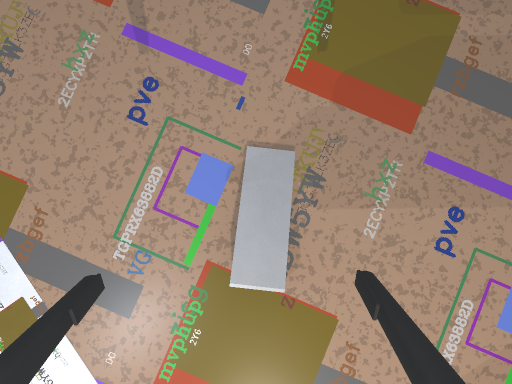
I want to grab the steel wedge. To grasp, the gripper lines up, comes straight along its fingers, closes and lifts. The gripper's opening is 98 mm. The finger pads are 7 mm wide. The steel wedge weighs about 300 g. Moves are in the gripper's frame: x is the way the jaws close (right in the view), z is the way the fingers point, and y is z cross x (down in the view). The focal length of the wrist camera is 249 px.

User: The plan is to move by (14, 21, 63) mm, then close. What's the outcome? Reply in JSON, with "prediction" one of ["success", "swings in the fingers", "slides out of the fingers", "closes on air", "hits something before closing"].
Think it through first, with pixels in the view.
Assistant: Open fingertips: (185, 237) and (334, 235)
Their height above the table: 13 mm
Way in: clear.
The fingers overlap it by 6 mm from their tips.
Width at the pads: 34 mm
Once gripped, the pads press on it about 10° from head-on.
Weight: about 300 g
Center of mass: (262, 231)
The pads can hold that.
Answer: {"prediction": "success"}
